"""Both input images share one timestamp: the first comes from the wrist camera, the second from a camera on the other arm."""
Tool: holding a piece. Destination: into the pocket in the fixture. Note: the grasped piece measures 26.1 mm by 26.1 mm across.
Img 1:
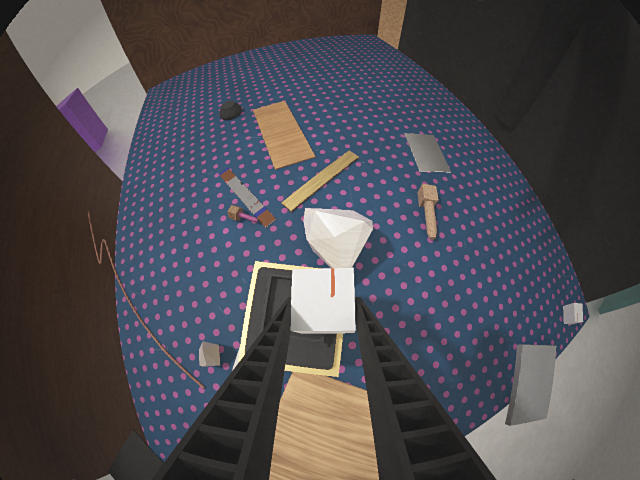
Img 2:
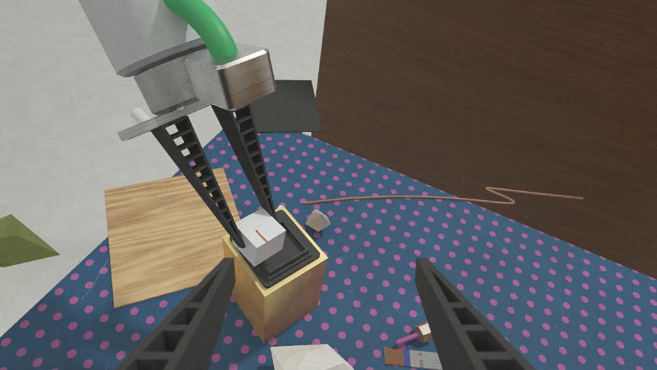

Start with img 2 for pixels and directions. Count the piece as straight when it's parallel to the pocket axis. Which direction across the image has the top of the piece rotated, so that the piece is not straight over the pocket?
Right
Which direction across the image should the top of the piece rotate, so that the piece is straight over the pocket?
Left
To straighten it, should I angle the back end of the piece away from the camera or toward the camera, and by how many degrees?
Toward the camera, 3 degrees
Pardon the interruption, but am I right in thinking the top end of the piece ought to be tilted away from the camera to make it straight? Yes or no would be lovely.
No
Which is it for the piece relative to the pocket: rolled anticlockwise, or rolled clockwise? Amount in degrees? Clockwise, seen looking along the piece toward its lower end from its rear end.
6° anticlockwise
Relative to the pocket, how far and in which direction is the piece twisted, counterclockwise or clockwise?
It's twisted 6° counterclockwise.
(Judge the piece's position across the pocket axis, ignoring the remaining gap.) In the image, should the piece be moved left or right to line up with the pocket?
Right
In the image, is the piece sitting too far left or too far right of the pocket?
Left
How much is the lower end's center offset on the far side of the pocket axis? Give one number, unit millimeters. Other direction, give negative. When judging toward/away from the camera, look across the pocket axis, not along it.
-9.8
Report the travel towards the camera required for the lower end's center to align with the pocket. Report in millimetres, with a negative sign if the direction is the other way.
-9.8
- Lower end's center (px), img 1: [327, 307]
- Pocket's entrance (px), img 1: [295, 307]
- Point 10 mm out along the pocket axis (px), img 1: [292, 304]
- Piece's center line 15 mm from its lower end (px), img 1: [324, 302]
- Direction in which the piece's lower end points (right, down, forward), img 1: [0.10, 0.35, 0.93]
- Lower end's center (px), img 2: [257, 245]
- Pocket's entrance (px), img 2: [276, 244]
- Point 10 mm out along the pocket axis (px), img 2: [277, 237]
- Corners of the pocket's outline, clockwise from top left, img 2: [248, 239], [282, 221], [305, 249], [270, 269]
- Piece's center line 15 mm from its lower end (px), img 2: [259, 233]
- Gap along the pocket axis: 12.9 mm
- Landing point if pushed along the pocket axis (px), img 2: [257, 255]
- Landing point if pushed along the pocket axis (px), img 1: [327, 310]
